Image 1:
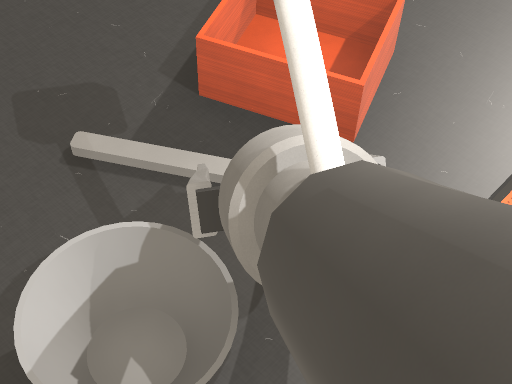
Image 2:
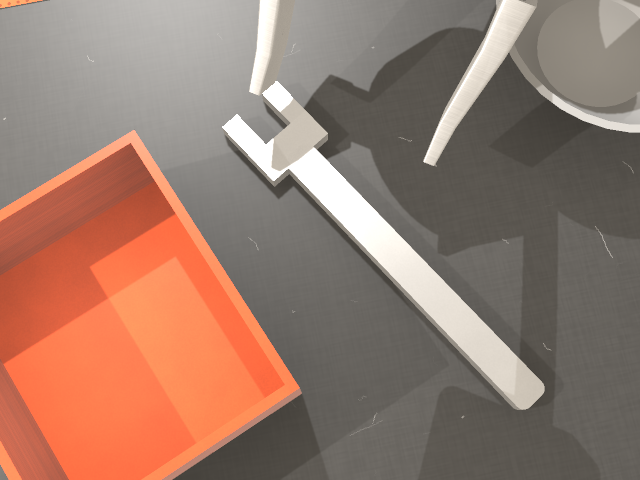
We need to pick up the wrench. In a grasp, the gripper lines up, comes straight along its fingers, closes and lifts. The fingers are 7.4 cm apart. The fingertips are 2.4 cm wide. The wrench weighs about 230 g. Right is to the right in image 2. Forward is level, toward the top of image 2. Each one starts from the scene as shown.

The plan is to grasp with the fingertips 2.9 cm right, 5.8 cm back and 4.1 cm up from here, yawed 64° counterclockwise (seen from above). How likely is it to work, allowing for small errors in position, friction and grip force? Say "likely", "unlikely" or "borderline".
unlikely

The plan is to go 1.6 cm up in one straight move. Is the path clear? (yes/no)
yes

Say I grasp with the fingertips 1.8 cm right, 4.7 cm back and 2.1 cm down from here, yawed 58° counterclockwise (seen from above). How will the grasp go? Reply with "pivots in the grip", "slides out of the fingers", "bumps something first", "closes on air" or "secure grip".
secure grip

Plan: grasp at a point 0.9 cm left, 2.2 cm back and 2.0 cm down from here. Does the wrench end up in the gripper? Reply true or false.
false

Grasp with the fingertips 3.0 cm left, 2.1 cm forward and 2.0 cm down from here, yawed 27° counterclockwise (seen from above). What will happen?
It slips out of the fingers as they lift.

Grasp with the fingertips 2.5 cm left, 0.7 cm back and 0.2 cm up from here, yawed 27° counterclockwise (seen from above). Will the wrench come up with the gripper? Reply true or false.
false
